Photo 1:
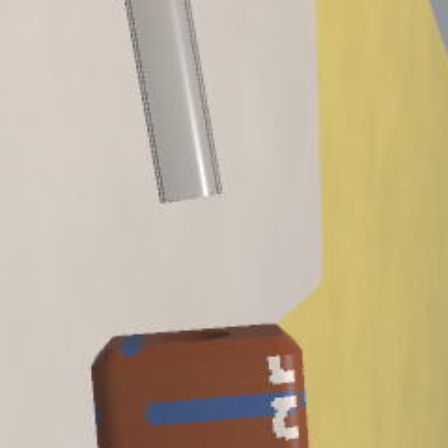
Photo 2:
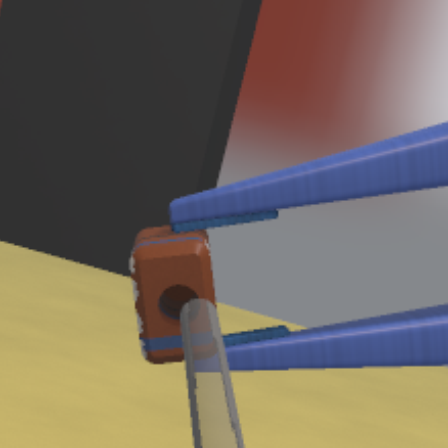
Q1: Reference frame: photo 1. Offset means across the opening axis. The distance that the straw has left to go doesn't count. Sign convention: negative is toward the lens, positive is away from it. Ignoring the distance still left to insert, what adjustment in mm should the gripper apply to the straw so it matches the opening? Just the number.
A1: 4.8
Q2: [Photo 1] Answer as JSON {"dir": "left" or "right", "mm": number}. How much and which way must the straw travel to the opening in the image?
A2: {"dir": "left", "mm": 1.0}
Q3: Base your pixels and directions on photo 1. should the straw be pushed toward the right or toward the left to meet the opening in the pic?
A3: toward the left
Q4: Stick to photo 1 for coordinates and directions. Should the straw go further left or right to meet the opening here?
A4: left
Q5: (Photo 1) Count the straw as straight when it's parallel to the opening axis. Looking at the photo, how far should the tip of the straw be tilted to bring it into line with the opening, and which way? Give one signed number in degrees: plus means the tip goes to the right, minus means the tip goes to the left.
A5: -5°
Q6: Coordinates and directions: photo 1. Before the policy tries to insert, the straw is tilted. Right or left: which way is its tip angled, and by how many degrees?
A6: Right, 5 degrees
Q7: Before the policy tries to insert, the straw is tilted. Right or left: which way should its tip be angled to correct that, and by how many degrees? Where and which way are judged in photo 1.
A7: Left, 5 degrees
